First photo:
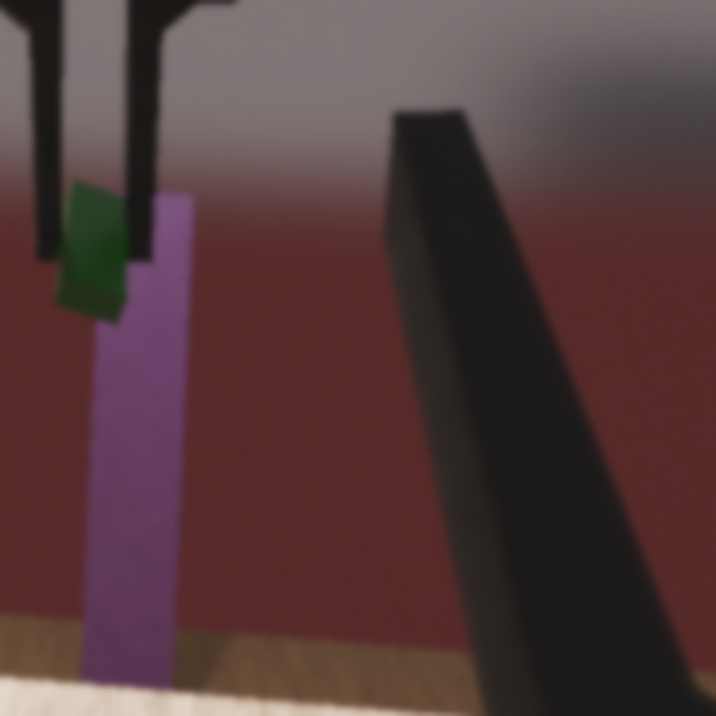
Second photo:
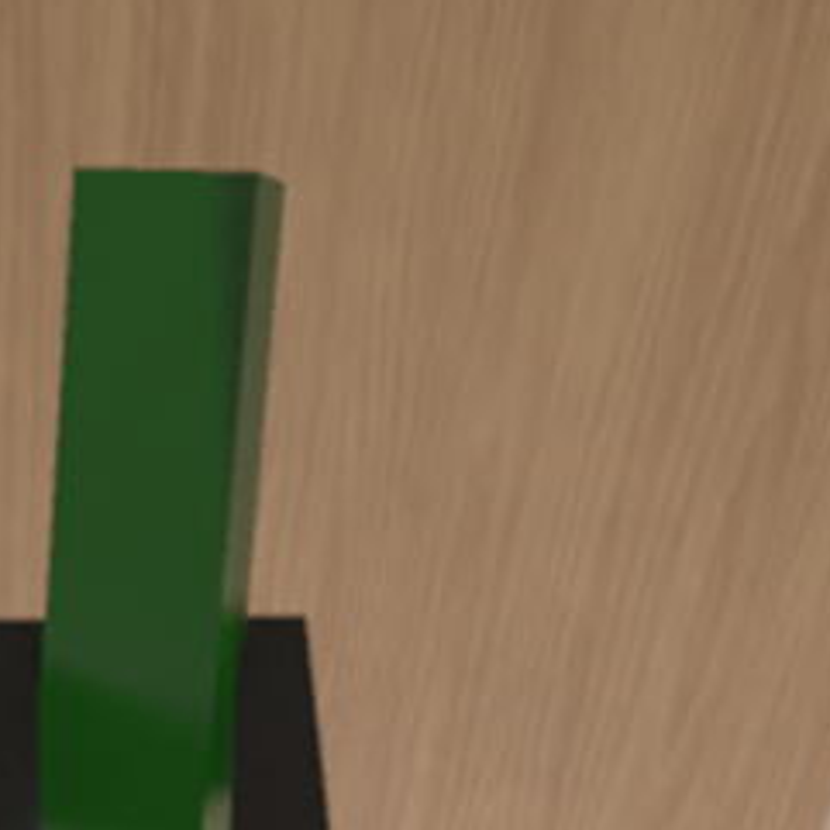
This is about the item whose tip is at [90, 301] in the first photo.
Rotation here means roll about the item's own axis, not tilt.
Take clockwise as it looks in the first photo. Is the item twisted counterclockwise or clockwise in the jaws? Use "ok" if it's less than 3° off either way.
Clockwise

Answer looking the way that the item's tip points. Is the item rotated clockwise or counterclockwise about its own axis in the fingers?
Counterclockwise
